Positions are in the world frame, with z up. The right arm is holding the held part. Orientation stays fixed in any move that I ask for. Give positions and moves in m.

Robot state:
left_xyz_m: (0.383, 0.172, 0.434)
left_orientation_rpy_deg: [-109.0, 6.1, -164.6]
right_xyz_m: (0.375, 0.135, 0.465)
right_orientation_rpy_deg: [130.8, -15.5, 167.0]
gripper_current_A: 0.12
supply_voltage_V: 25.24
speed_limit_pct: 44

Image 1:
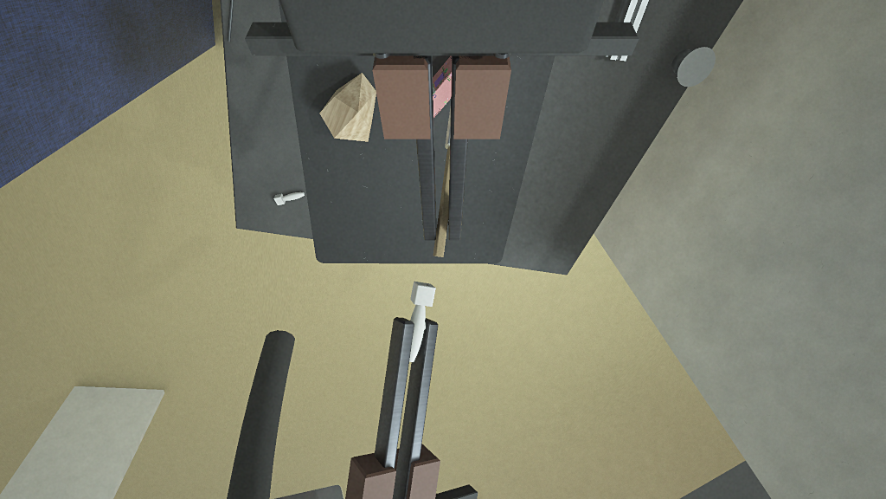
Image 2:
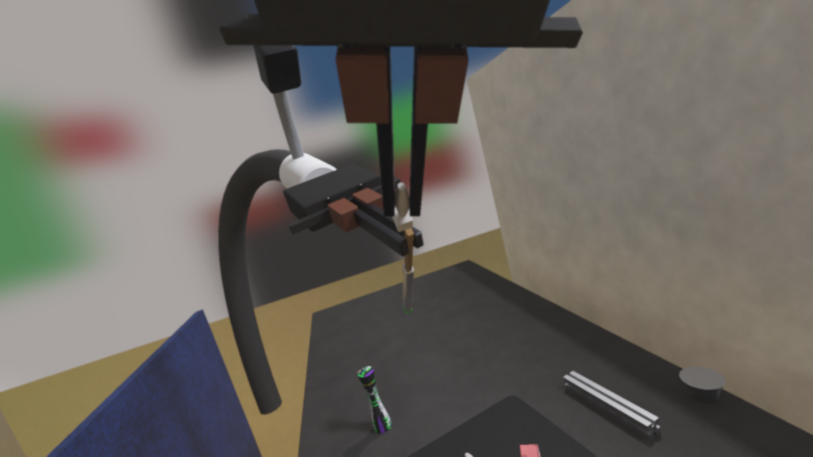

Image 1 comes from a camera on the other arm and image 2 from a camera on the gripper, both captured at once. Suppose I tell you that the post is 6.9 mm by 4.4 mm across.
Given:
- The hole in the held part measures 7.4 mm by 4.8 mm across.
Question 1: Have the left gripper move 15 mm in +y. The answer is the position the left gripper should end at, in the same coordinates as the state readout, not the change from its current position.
(0.383, 0.187, 0.434)
